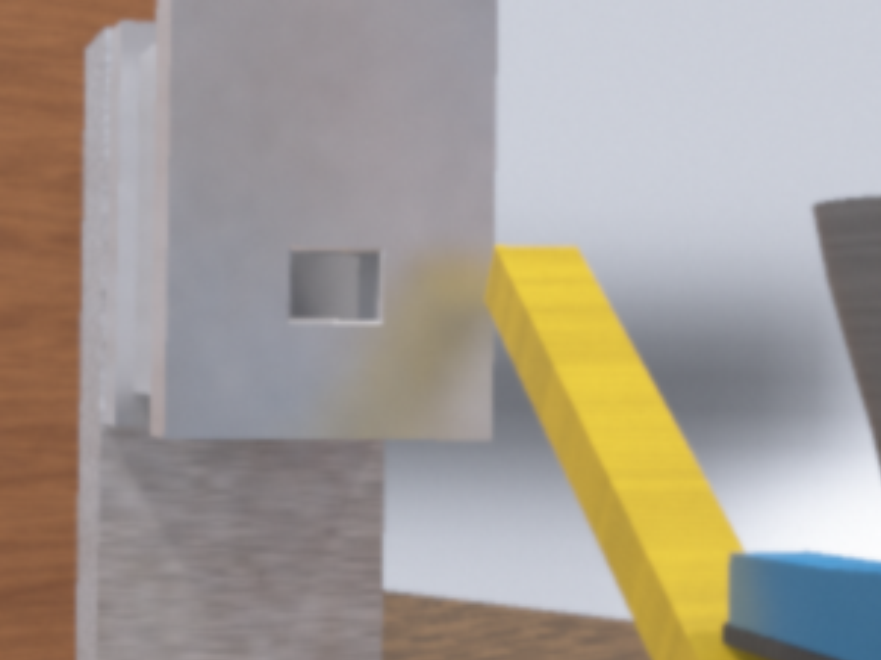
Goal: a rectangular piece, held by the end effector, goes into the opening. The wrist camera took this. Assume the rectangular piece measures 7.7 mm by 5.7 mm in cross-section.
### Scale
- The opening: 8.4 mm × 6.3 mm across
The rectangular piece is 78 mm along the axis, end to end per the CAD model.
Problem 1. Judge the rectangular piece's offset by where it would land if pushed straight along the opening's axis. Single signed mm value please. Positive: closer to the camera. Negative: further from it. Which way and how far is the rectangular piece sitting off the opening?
-15
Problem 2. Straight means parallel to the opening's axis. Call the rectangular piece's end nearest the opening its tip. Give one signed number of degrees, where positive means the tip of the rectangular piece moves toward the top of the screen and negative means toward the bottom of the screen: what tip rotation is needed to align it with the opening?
-33
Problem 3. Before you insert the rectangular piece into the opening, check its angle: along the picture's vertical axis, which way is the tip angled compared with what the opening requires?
Up
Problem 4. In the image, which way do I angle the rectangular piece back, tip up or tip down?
Tip down
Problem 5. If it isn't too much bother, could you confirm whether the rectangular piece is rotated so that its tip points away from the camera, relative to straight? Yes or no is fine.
Yes
